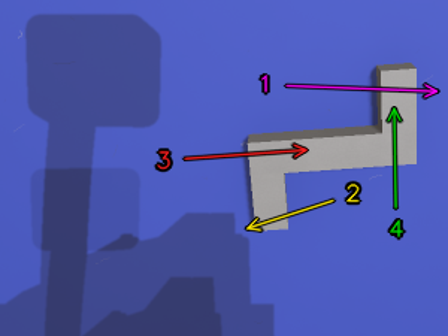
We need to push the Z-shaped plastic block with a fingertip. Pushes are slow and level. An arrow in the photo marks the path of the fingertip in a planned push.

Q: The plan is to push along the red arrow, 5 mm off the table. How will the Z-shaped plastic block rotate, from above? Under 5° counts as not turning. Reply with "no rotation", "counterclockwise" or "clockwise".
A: no rotation
